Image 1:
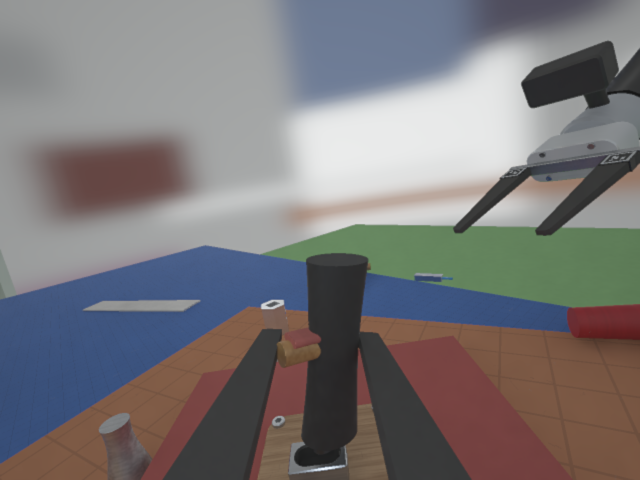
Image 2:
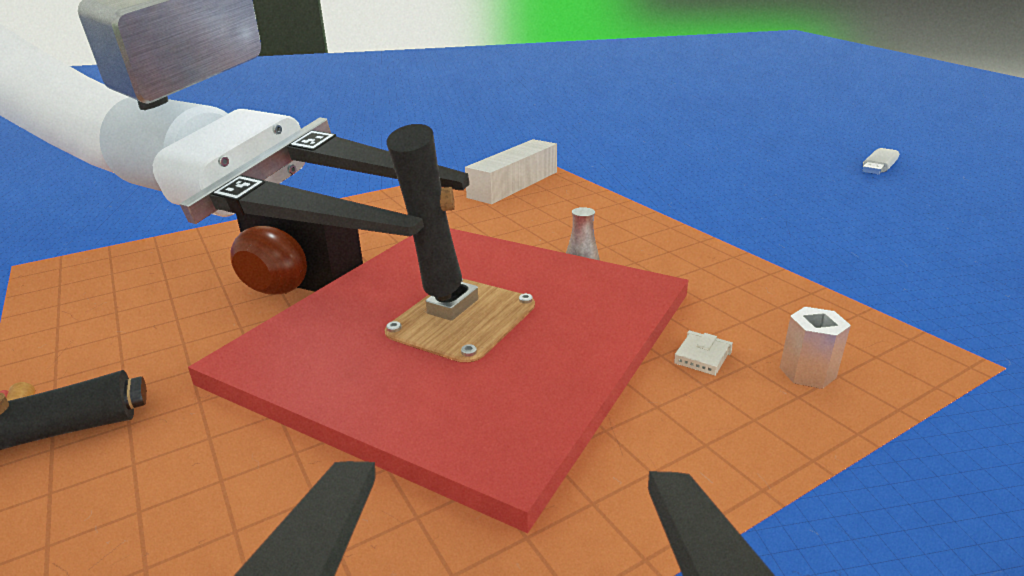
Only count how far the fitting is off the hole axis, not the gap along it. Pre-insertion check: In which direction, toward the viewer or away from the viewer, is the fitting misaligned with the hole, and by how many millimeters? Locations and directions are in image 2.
Toward the viewer, 4 mm
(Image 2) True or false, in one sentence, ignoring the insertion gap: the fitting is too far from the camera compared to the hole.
False, it is not too far from the camera.
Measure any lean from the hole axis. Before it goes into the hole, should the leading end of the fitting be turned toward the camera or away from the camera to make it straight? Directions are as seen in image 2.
toward
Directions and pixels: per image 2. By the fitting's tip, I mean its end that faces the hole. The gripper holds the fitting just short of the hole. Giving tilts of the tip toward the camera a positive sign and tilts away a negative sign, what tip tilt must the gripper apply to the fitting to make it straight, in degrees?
+10°
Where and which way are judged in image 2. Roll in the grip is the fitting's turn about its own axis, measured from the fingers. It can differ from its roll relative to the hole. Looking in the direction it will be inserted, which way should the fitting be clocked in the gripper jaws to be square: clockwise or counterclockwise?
Clockwise
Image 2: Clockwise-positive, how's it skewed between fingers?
-31°
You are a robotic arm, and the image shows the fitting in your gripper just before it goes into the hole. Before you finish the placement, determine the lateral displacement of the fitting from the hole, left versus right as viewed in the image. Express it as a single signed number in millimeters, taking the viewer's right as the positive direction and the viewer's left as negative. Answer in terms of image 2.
-3 mm
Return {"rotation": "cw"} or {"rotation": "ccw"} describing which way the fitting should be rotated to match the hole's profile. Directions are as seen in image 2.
{"rotation": "cw"}
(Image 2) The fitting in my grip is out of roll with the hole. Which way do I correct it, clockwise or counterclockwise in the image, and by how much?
Clockwise, by 31°.
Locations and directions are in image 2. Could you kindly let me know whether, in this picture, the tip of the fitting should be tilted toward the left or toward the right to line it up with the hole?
The tip should be tilted toward the left.
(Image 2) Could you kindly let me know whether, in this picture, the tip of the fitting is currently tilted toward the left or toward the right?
The tip is tilted toward the right.
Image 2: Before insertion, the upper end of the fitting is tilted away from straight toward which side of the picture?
Left
